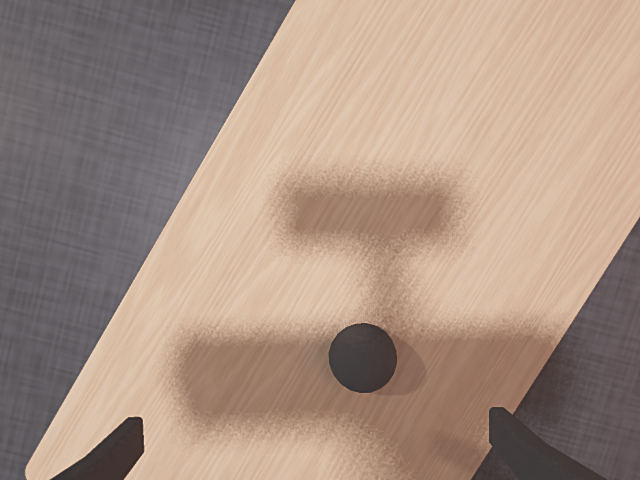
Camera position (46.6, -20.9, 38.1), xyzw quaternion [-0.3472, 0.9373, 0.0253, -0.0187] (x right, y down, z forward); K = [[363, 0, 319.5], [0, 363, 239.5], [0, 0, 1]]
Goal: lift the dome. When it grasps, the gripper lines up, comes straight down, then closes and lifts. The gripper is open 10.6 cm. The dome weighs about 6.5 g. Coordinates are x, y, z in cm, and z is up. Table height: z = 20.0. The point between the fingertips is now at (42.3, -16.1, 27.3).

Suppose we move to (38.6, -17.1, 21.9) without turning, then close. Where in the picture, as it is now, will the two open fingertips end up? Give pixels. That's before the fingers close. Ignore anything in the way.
(277, 397) and (506, 391)

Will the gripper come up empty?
Yes.
